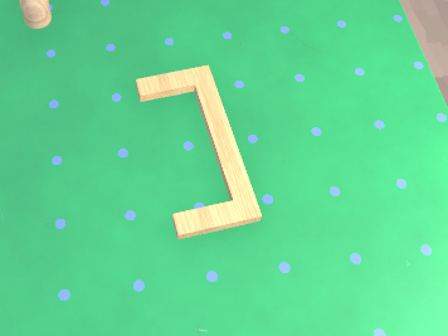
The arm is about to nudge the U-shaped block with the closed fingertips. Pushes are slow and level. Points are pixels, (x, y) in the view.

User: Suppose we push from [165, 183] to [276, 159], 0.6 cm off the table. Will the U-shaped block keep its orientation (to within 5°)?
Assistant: No.
